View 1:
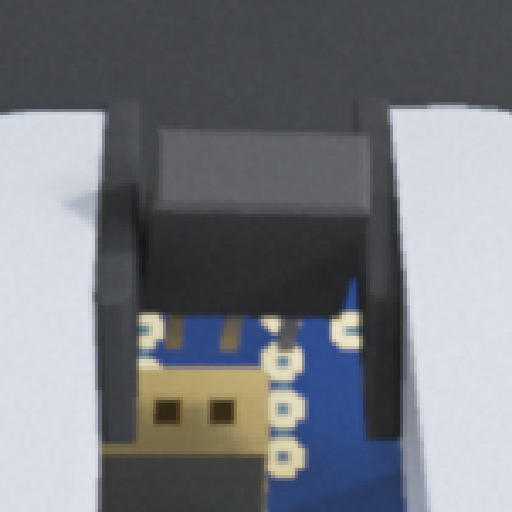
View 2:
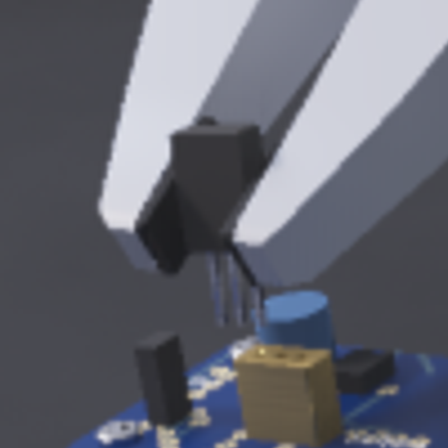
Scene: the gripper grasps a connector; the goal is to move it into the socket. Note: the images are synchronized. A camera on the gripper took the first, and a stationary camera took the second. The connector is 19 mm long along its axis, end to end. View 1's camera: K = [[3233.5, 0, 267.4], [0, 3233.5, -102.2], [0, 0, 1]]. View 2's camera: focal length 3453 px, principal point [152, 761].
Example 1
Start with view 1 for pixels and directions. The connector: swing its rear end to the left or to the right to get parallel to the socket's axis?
left

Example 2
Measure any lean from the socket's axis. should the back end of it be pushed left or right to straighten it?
left

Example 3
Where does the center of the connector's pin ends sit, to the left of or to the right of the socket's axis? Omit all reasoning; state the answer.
right

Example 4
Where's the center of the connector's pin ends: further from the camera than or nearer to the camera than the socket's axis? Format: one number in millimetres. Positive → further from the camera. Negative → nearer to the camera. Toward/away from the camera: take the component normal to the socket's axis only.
1.6

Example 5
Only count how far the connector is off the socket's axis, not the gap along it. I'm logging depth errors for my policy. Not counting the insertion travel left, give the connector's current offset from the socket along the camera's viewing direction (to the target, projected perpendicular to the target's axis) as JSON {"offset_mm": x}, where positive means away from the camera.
{"offset_mm": 1.6}

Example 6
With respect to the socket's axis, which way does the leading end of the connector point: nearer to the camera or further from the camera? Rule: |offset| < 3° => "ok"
further

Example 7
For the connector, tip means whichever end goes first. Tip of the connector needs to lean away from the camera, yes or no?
No
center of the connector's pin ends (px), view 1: [228, 343]
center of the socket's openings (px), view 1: [166, 410]
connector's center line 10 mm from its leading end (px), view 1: [244, 259]
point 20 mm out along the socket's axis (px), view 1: [166, 193]
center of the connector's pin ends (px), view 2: [242, 324]
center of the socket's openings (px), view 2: [281, 355]
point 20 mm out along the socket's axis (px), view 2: [245, 162]
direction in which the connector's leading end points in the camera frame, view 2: [0.15, 0.93, 0.34]
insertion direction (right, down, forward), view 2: [0.19, 0.87, 0.45]
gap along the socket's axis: 3.7 mm
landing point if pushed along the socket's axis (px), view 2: [249, 359]
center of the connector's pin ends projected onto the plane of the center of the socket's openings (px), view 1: [227, 380]

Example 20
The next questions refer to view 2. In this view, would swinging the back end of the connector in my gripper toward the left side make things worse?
No

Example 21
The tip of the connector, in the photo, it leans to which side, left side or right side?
left
